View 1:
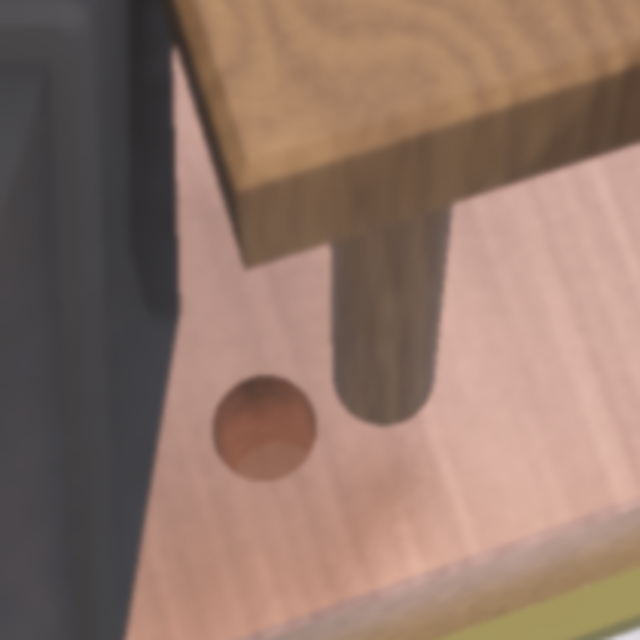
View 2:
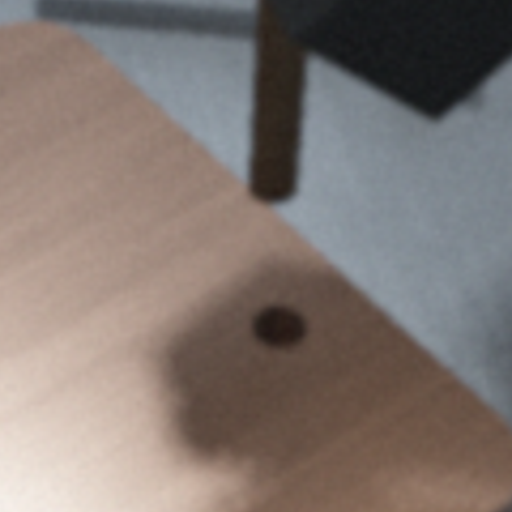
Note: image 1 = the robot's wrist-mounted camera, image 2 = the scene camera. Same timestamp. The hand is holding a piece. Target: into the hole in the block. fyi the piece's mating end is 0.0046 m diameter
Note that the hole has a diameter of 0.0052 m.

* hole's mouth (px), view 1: (264, 427)
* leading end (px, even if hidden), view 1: (383, 378)
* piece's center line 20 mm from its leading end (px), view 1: (390, 230)
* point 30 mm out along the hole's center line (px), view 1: (225, 247)
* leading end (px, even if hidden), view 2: (272, 191)
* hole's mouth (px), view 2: (279, 326)
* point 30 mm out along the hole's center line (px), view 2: (308, 104)
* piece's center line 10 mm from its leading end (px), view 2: (277, 114)
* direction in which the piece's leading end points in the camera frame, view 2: [0.13, 0.61, 0.78]
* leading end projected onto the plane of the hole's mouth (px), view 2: (262, 278)
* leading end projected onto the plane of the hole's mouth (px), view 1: (386, 442)

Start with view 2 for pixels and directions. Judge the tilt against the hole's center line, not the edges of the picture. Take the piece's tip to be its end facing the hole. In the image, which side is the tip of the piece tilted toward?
Right

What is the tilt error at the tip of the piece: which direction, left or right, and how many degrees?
Right, 2°

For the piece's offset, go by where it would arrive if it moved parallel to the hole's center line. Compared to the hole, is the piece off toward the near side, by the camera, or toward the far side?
Toward the far side, 5.6 mm.

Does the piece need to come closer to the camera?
Yes.
